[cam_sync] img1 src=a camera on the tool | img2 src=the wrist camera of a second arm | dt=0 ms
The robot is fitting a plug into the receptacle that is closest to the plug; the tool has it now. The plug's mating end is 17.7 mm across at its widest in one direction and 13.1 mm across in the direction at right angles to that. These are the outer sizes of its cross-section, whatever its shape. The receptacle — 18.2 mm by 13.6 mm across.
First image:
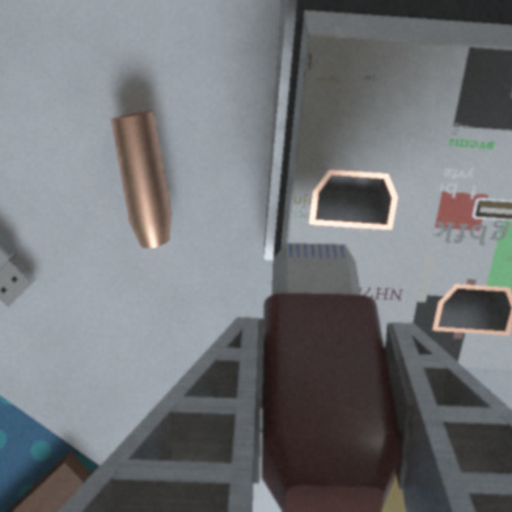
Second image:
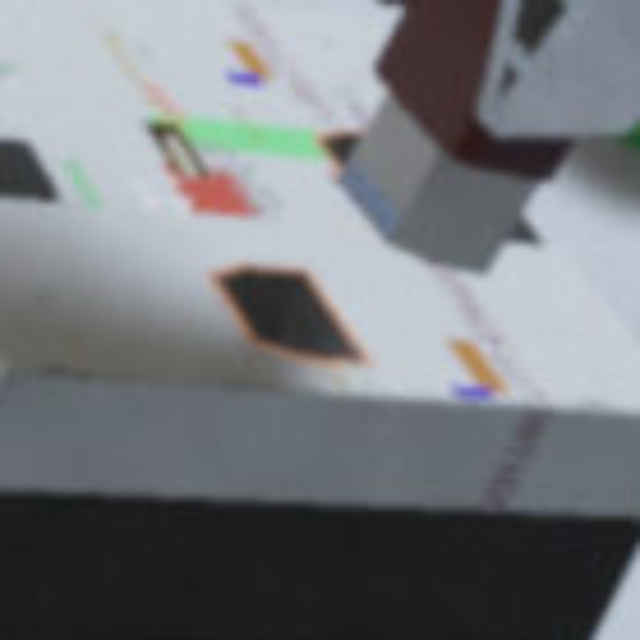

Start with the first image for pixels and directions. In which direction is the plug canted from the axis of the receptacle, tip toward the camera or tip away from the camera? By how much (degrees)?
Toward, 8°
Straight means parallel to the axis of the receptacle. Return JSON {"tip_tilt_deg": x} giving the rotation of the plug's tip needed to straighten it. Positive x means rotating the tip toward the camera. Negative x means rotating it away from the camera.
{"tip_tilt_deg": -8}
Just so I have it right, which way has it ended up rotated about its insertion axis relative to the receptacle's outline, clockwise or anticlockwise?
Anticlockwise
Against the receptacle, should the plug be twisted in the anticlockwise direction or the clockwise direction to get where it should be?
clockwise
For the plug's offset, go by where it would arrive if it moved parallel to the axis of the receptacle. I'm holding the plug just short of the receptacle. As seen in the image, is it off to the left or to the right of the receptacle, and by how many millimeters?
To the left, 11 mm
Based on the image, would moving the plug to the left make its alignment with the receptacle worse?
Yes
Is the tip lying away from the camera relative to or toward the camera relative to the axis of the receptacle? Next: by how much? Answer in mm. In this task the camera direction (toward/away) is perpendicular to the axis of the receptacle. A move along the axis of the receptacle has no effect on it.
0 mm
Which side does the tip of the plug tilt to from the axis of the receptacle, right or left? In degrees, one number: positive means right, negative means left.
1
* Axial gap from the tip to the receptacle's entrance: 21 mm
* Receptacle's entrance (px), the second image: [285, 312]
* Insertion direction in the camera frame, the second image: [-0.29, 0.86, 0.42]
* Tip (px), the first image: [313, 264]
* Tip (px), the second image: [404, 223]
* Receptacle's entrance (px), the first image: [354, 199]
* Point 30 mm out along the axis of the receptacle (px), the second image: [372, 100]
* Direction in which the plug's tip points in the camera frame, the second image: [-0.40, 0.85, 0.34]
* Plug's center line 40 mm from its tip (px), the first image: [330, 467]
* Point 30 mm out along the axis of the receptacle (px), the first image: [373, 290]
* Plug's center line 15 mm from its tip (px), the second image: [466, 114]
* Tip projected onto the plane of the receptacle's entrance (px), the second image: [342, 369]
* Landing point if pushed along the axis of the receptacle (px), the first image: [308, 206]
